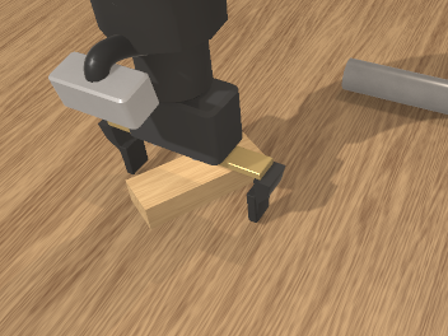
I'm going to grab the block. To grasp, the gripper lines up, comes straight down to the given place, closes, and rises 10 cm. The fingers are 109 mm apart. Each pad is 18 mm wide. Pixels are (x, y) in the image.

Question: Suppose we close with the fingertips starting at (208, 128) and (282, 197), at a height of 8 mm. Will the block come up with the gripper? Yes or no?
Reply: Yes
